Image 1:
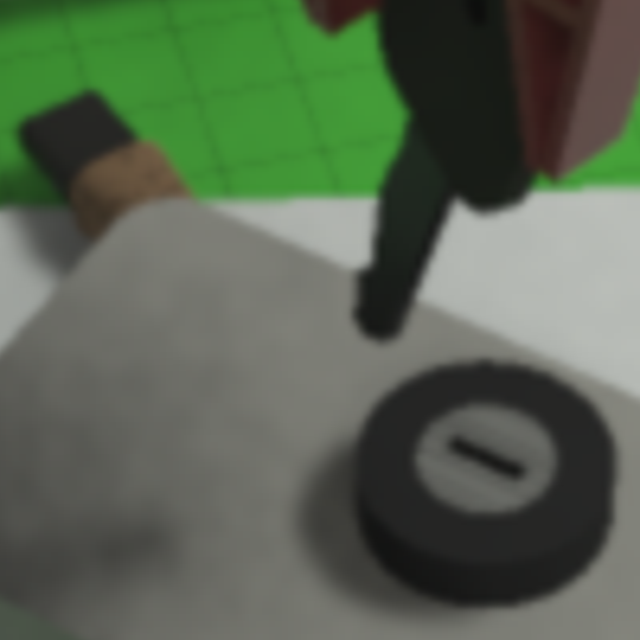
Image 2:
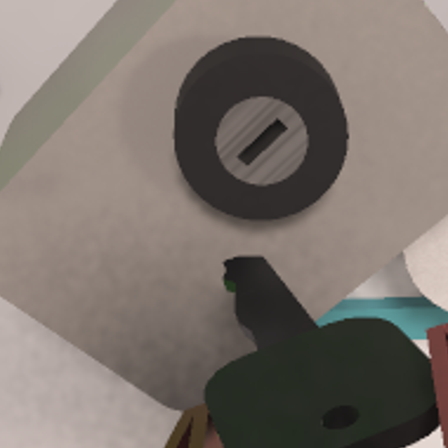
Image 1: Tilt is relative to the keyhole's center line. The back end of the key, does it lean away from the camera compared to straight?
No
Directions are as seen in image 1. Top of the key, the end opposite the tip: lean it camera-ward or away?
Away
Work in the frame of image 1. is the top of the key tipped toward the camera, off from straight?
yes
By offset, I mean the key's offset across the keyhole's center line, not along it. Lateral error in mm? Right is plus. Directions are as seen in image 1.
-12.7 mm
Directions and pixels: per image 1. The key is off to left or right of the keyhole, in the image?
Left
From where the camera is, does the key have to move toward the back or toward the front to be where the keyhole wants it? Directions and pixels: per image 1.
front
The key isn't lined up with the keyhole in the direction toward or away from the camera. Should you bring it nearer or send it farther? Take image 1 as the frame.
Nearer
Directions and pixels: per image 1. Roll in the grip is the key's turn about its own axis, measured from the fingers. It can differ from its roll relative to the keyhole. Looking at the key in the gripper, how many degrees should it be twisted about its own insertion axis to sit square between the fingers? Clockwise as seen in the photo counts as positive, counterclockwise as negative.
-11.1°
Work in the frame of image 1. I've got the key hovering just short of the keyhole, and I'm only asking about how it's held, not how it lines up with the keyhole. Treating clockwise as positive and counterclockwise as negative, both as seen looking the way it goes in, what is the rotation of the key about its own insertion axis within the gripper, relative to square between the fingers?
11.1°
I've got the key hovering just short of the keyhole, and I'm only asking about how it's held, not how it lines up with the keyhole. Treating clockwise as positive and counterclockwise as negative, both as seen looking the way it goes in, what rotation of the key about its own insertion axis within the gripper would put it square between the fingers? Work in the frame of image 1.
-11.1°
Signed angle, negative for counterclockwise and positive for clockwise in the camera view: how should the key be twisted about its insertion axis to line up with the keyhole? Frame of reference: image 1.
-30.2°
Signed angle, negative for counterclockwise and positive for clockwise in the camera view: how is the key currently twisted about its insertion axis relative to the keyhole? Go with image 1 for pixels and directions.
30.2°
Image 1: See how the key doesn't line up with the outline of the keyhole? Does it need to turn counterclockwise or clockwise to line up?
counterclockwise
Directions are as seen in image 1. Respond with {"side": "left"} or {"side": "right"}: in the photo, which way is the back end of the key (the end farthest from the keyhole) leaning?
{"side": "right"}
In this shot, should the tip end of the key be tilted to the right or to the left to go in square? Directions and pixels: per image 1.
It should be tilted to the right.
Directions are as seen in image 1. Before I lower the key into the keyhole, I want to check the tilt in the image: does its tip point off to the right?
No
